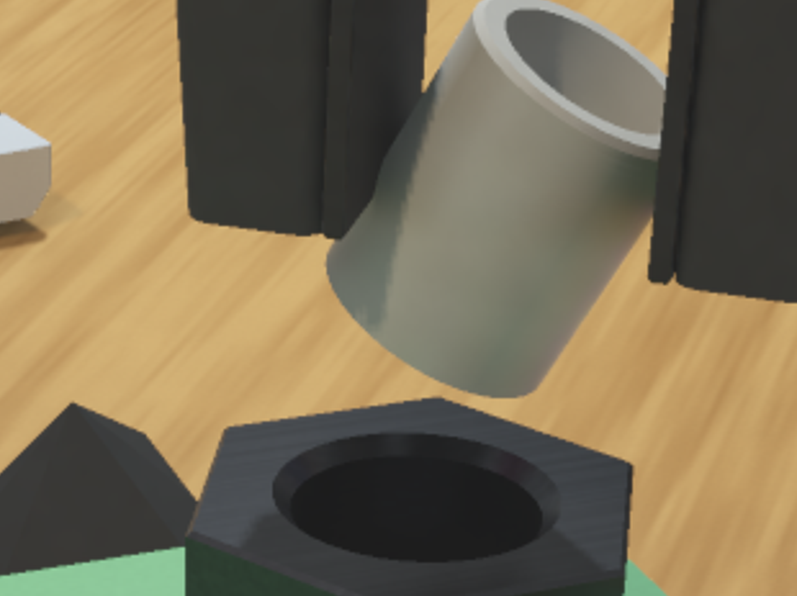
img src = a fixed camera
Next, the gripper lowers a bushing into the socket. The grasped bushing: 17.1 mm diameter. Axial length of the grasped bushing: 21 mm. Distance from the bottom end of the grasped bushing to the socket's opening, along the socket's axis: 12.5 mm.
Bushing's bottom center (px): (436, 314)
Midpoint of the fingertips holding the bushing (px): (527, 206)
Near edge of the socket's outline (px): (413, 553)
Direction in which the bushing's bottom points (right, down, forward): [-0.49, 0.70, 0.52]
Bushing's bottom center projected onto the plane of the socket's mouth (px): (427, 478)

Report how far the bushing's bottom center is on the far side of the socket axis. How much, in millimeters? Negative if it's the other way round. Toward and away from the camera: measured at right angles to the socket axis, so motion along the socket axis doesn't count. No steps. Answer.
3

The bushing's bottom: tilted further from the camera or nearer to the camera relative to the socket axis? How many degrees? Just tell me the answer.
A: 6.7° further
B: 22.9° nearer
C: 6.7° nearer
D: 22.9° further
A

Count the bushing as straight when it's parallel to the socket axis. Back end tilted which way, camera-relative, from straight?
Toward the camera.
